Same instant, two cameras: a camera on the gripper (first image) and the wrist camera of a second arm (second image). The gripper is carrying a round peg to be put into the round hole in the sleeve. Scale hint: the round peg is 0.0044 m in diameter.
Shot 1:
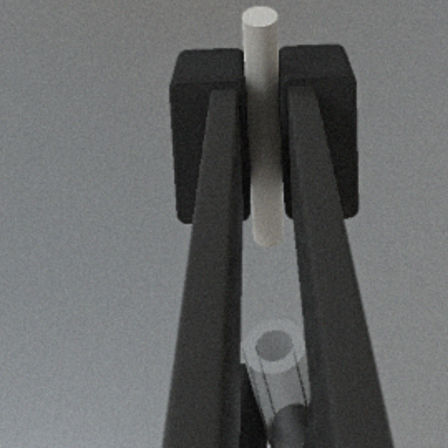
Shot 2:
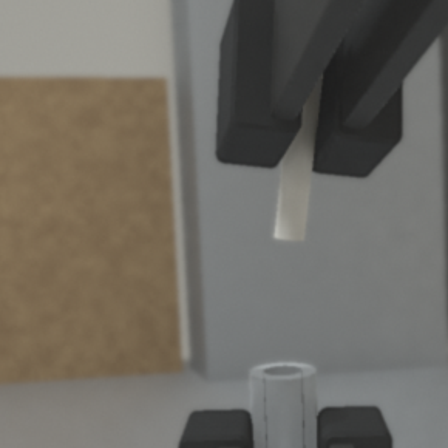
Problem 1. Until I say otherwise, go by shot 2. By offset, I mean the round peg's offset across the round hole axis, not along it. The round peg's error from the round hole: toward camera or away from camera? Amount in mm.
Away from camera, 5 mm.
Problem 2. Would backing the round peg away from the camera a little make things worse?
Yes
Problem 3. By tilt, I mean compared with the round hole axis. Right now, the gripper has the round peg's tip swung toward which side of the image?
Left
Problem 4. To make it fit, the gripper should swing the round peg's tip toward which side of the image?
Right
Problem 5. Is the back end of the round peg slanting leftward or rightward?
It slants rightward.
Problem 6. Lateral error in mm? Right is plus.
2 mm
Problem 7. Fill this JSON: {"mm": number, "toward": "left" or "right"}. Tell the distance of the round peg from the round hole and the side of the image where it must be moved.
{"mm": 2, "toward": "left"}
